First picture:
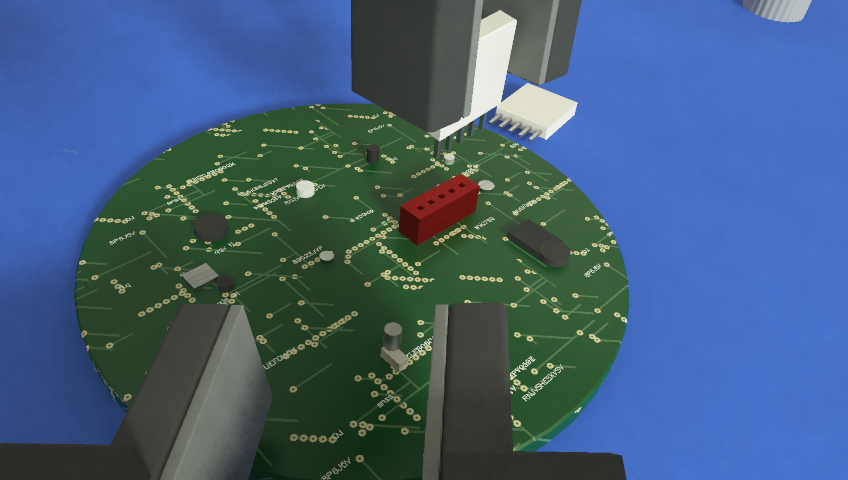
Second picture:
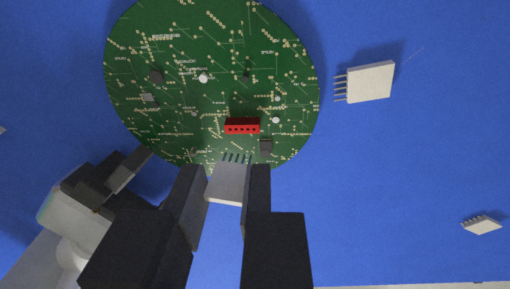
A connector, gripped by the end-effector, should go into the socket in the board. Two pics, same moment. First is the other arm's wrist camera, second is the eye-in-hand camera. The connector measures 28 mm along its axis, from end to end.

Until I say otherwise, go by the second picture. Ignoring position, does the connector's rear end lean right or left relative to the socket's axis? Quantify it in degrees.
6° left
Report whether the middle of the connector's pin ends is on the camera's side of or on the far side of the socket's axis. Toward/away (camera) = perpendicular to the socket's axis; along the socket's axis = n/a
far side
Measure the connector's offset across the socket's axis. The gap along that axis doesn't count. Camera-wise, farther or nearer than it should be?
Farther
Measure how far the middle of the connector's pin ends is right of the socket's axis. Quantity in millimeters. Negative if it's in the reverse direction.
1
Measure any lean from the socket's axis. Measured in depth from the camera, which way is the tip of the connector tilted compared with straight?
Toward the camera
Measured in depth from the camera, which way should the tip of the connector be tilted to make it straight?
Away from the camera
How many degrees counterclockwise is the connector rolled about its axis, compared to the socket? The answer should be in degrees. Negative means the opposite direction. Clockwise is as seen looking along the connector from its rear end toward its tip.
0
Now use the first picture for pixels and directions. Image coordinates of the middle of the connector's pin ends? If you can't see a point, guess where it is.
[459, 141]
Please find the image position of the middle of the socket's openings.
[441, 195]
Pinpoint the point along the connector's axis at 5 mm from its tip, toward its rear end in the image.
[461, 124]
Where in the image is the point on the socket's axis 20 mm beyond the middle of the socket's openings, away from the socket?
[450, 122]
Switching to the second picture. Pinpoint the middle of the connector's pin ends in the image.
[238, 154]
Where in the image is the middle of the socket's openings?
[241, 129]
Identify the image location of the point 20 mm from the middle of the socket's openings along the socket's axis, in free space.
[237, 153]
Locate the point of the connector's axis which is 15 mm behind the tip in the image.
[230, 177]
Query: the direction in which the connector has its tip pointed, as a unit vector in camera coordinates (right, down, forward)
[0.21, -0.74, 0.63]
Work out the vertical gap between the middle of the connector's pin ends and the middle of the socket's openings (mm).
17
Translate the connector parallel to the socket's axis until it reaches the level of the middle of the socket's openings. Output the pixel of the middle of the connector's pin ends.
[242, 133]
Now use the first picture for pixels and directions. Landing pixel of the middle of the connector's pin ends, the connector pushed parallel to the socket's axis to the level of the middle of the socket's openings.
[450, 202]
